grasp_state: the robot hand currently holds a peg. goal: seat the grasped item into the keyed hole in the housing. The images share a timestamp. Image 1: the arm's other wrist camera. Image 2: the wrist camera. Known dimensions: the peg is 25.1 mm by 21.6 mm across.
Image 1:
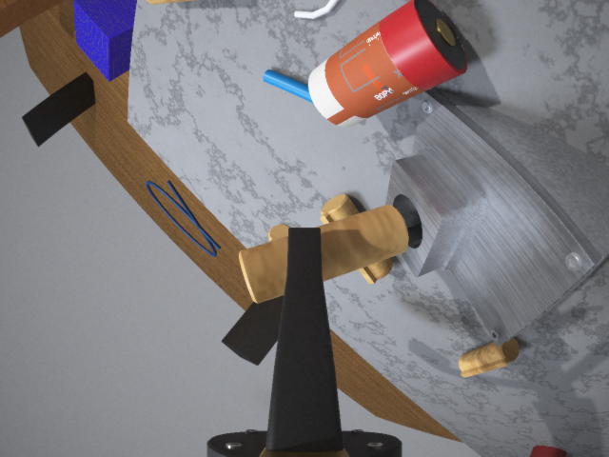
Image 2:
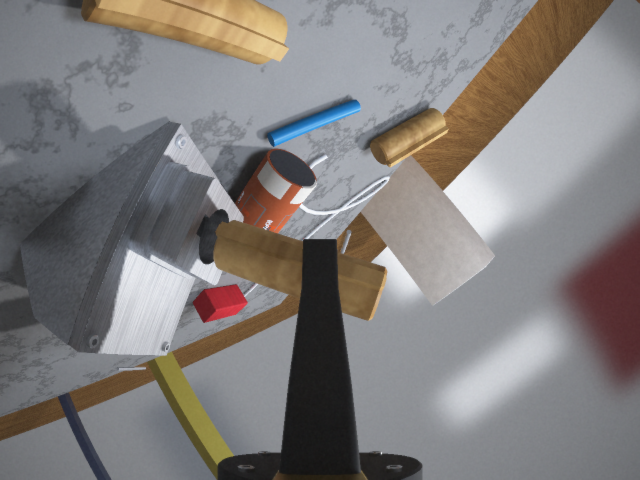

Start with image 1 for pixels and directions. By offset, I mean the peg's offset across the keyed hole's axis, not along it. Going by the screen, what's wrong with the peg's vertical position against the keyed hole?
It's low

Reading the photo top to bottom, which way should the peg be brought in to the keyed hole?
Toward the top

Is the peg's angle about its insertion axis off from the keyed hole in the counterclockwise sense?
No.

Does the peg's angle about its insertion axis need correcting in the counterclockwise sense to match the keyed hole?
Yes.
